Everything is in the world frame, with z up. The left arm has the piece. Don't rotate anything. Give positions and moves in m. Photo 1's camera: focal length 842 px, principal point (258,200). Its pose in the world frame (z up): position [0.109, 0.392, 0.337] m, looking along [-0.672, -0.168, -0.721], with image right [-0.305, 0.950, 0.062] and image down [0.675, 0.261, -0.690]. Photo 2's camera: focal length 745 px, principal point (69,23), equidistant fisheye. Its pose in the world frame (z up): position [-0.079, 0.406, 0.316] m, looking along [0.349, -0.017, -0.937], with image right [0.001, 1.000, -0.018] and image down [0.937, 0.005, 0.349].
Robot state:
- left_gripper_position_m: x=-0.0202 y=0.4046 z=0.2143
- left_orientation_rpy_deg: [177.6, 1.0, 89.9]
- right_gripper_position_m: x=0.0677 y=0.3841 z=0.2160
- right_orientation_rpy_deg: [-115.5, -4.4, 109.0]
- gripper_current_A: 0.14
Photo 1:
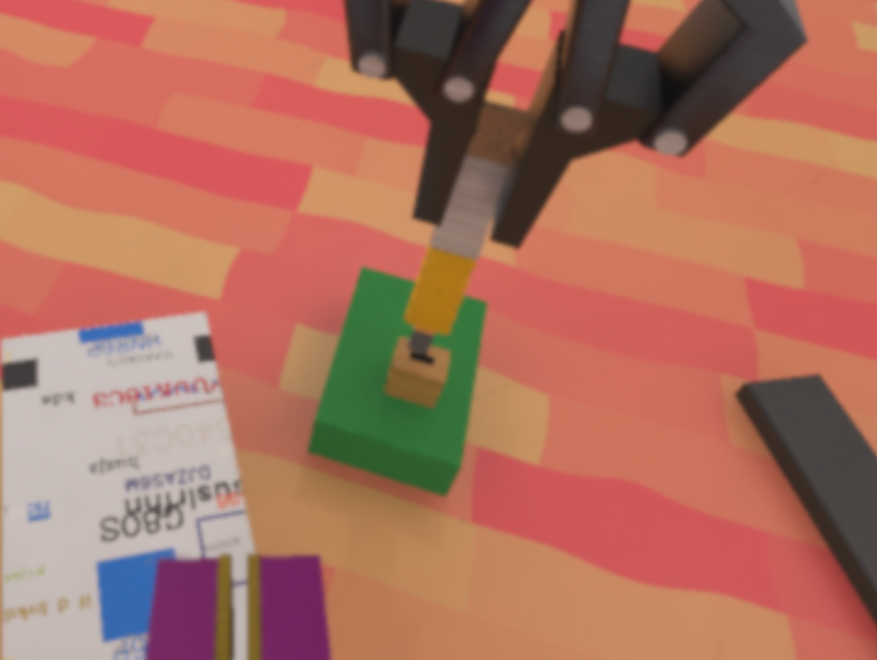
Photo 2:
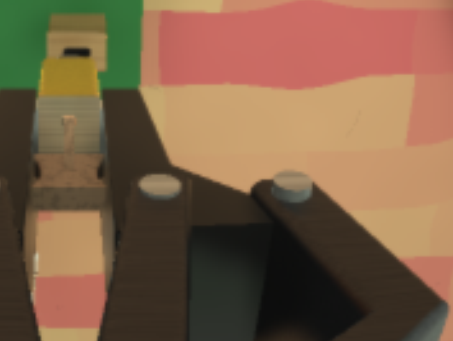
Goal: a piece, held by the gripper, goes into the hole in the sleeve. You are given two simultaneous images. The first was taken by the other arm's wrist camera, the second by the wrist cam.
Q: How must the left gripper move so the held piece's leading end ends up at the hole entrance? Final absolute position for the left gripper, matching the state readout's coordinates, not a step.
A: x=-0.0203 y=0.4063 z=0.2114

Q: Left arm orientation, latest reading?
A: [177.6, 1.0, 89.9]

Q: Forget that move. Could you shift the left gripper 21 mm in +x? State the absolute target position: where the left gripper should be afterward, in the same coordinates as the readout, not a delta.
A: x=0.0008 y=0.4046 z=0.2143
